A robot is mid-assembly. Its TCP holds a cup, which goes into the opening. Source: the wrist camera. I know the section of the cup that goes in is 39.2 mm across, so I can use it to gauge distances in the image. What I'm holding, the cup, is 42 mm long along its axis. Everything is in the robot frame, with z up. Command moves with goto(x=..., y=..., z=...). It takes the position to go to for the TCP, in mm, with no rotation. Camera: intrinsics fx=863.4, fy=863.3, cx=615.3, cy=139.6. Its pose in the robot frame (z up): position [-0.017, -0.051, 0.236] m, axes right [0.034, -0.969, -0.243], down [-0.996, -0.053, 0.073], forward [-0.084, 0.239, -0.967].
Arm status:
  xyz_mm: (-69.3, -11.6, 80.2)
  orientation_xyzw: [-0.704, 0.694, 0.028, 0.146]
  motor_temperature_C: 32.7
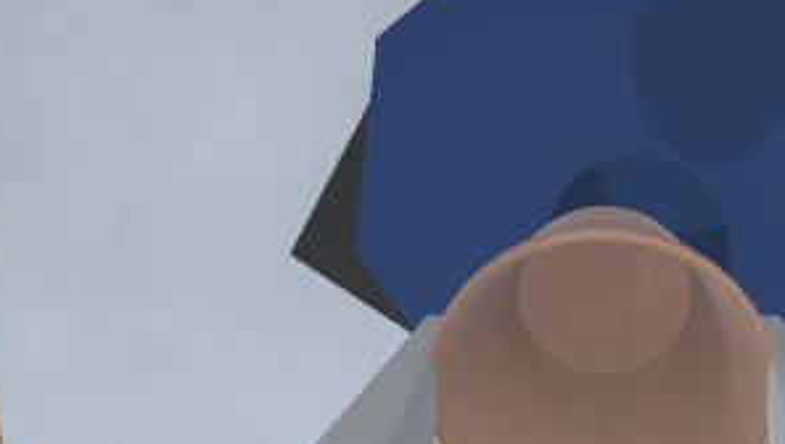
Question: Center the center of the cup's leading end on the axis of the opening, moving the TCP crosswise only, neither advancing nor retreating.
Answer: goto(x=-66.9, y=-14.2, z=80.1)
